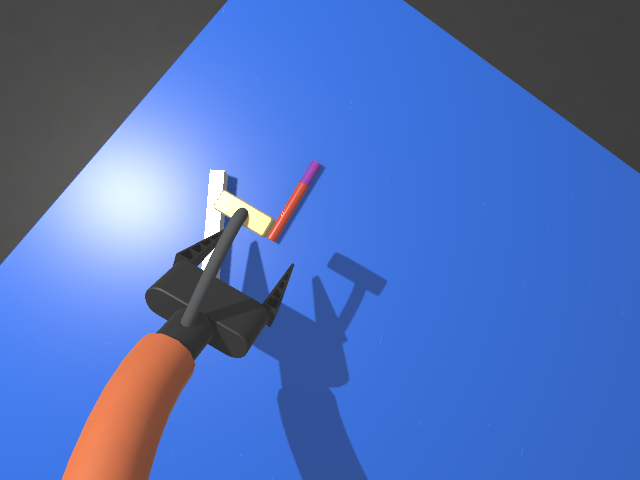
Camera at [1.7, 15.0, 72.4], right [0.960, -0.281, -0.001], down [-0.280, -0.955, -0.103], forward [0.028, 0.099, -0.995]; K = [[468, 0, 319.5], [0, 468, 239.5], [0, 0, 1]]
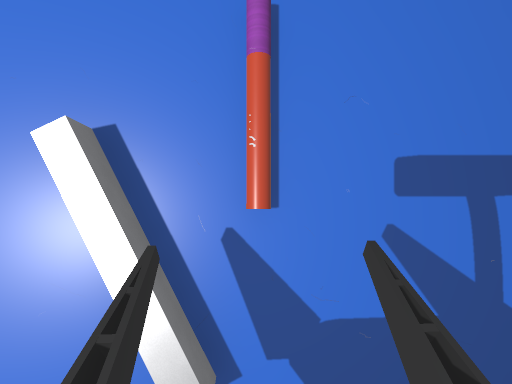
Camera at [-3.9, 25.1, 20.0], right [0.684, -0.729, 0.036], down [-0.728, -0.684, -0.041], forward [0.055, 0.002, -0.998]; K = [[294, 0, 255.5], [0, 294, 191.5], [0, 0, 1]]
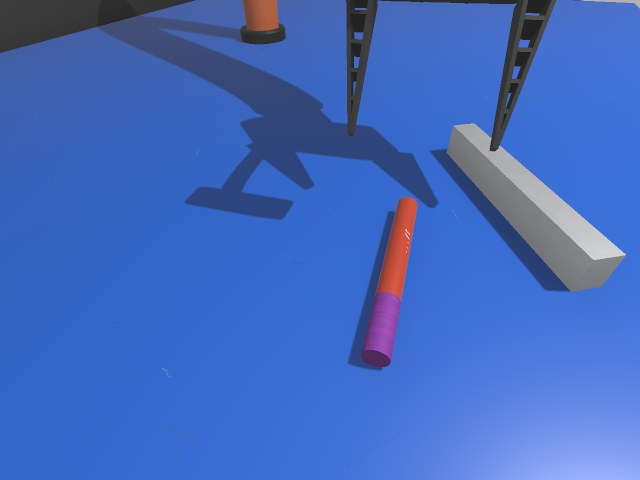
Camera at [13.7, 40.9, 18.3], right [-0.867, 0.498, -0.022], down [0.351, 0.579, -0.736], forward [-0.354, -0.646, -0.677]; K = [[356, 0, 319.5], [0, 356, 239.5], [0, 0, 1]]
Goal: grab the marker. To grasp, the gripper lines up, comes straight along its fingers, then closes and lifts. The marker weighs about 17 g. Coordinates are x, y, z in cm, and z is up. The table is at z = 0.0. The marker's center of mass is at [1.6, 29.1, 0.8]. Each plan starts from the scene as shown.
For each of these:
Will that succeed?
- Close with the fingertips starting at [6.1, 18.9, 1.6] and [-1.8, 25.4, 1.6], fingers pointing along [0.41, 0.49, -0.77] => No
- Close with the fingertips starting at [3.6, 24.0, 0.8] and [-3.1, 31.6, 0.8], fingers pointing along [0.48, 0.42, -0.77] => Yes
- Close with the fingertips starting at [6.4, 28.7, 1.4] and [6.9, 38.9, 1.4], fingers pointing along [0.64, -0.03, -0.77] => No
